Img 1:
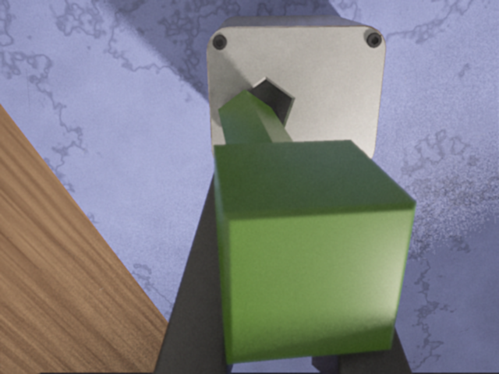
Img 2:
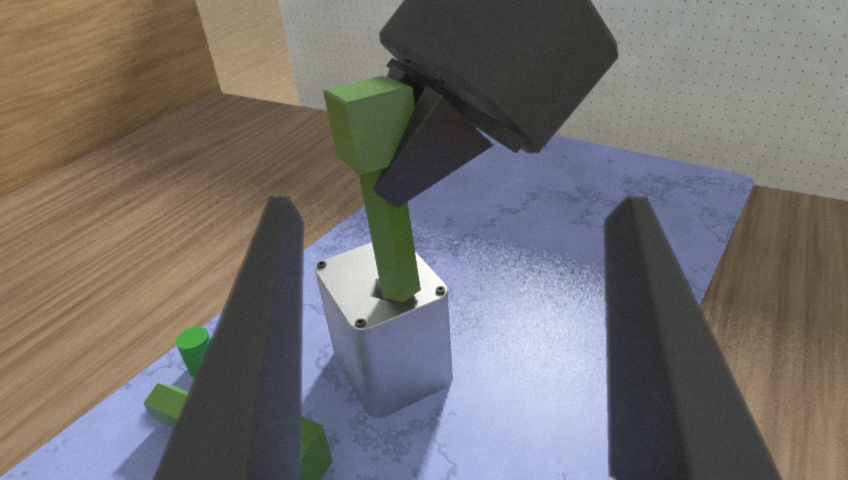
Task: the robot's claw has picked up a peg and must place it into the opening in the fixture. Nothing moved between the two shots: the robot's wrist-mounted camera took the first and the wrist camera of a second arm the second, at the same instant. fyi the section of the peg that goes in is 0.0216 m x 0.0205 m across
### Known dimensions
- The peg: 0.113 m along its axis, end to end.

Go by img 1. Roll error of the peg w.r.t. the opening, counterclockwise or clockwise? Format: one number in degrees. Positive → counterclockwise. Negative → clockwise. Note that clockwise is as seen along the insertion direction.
-1
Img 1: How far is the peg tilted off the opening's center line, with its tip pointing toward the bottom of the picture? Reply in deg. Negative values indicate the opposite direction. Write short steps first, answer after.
Tip at [244, 117]
50 mm back along its center line: [262, 160]
If it were straight, that would be at [243, 160]
The difference has a component of 0.3 px toward the bottom of the picture
At about 3.08 px/mm, that's 0.3 / 3.08 = 0.1 mm
Its rear end leans asin(0.1 / 50) = 0° that way
So: 0
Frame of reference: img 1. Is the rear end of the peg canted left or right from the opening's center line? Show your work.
Tip at [244, 117]
50 mm back along its center line: [262, 160]
If it were straight, that would be at [243, 160]
The difference has a component of 19.9 px right
At about 3.3 px/mm, that's 19.9 / 3.3 = 6.0 mm
Its rear end leans asin(6.0 / 50) = 7° that way, so its tip points left
So: right
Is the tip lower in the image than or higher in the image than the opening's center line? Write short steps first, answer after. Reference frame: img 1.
Tip at [244, 117], opening at [265, 107]
Gap along the axis ≈ 3.1 mm
Pushed straight in, it lands at [244, 115]
Its miss has a component of 7.2 px toward the bottom of the picture
Scale that way ≈ 2.38 px/mm
Offset = 7.2 / 2.38 = 3.0 mm
So: lower
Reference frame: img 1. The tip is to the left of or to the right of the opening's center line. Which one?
left
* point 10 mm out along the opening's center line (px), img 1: [266, 114]
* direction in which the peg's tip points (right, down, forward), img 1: [-0.12, -0.41, 0.90]
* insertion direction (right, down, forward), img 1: [0.00, -0.41, 0.91]
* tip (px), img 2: [401, 290]
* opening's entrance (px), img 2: [390, 288]
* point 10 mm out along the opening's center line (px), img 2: [388, 274]
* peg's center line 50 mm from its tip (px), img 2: [387, 210]
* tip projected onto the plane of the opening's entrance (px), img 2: [401, 294]
